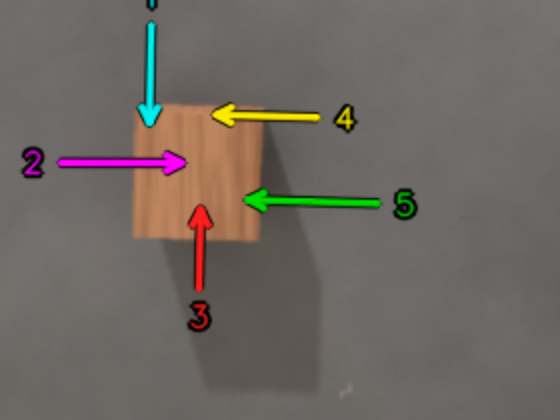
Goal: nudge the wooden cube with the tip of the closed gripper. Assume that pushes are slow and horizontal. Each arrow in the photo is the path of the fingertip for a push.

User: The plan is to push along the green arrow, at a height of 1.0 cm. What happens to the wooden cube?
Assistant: It slides, and turns clockwise by about 15° (seen from above).
